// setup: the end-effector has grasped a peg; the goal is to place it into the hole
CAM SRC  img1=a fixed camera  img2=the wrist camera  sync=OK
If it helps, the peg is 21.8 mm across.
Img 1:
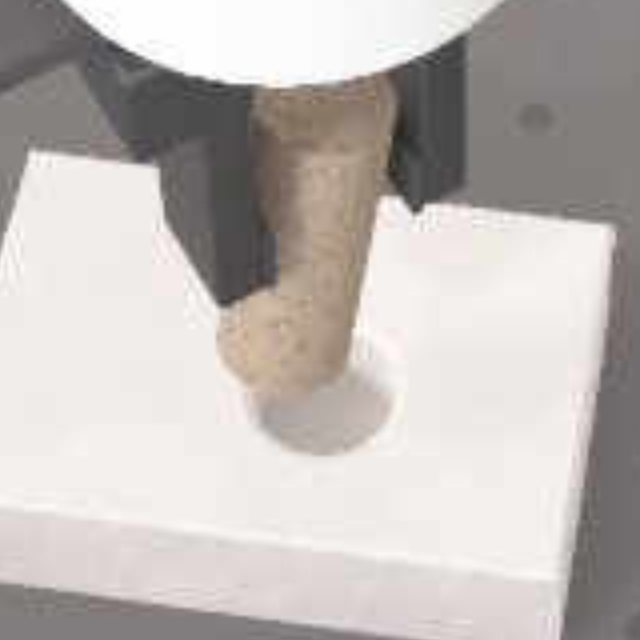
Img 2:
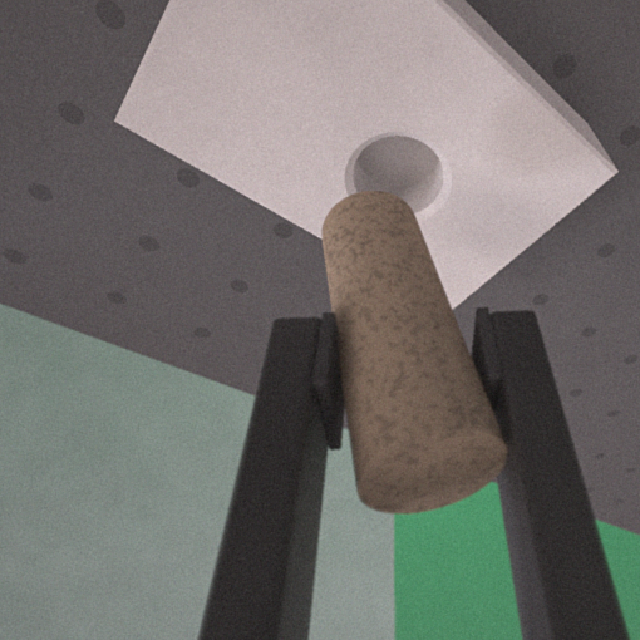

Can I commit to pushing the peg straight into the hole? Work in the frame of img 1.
No. Tilt the peg's rear end 9 degrees to the left and 6 degrees toward the viewer, pivoting on its tip. Move the peg 6 mm to the right and 3 mm away from the viewer. Then push it straight in.
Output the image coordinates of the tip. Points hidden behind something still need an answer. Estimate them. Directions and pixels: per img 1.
(284, 339)
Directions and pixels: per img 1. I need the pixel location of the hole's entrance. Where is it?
(324, 385)
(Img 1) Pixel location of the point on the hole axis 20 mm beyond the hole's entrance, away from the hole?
(319, 324)
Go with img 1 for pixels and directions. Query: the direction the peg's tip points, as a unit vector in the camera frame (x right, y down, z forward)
[-0.17, 0.73, 0.66]
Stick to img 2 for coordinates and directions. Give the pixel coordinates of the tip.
(370, 232)
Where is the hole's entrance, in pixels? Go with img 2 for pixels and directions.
(398, 182)
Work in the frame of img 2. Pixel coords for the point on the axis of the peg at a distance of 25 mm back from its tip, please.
(390, 306)
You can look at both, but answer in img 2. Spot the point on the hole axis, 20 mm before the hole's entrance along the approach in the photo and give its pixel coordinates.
(399, 227)
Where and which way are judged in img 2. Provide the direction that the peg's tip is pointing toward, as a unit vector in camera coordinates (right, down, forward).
[-0.25, -0.65, 0.72]
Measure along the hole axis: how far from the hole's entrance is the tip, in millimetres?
21 mm
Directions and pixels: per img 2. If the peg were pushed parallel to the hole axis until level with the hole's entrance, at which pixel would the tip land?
(373, 183)
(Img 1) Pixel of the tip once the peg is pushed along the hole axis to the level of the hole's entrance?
(290, 404)
